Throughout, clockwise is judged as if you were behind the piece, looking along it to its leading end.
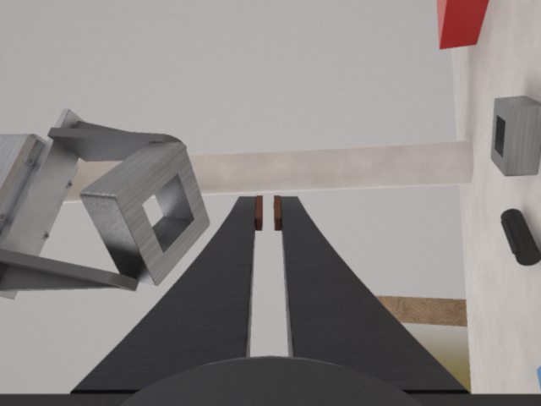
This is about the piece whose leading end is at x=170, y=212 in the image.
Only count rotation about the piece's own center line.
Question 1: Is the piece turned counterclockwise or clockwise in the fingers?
Counterclockwise

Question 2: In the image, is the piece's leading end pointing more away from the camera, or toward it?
Toward
